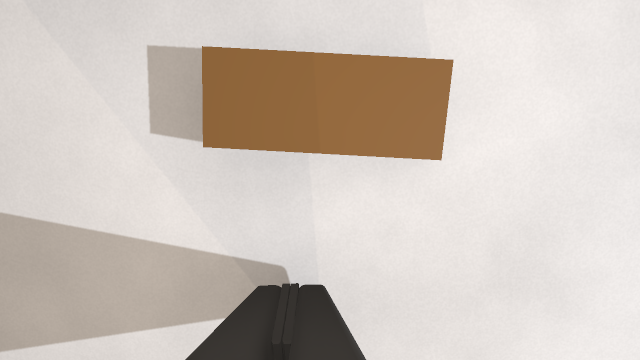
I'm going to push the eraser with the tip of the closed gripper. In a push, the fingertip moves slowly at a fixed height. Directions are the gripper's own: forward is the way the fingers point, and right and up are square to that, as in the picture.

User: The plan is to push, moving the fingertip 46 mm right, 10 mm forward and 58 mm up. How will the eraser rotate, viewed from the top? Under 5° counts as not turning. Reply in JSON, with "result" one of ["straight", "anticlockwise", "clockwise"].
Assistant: {"result": "anticlockwise"}
